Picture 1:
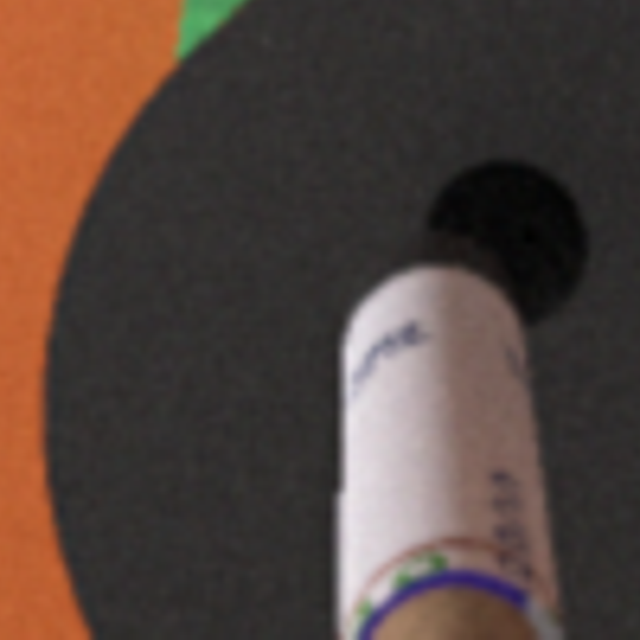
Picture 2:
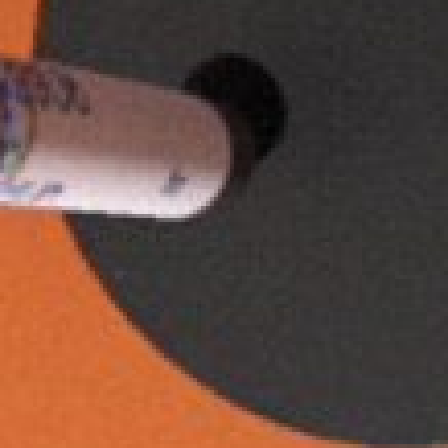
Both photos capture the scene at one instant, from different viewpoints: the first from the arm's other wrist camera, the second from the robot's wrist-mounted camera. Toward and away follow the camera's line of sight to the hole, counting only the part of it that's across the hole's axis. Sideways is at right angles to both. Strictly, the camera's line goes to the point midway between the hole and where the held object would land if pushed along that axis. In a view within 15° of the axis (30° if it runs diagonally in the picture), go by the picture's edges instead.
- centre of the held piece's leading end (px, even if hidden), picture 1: (432, 315)
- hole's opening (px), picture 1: (505, 243)
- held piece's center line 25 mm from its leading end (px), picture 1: (440, 448)
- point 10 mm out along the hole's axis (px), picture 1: (482, 286)
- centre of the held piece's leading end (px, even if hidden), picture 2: (202, 158)
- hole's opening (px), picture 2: (231, 110)
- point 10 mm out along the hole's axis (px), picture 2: (198, 124)
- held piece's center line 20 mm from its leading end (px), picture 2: (129, 147)
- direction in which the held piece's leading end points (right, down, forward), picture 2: [0.48, 0.07, 0.88]
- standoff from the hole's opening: 12.6 mm
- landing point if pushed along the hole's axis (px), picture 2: (244, 140)
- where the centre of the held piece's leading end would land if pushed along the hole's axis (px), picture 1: (464, 259)

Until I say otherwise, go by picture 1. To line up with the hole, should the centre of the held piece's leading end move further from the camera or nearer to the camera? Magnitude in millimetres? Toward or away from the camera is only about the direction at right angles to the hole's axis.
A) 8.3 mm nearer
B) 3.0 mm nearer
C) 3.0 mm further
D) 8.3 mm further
B

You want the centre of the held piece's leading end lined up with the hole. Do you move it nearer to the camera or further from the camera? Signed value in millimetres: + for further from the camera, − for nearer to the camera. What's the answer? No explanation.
-3.0
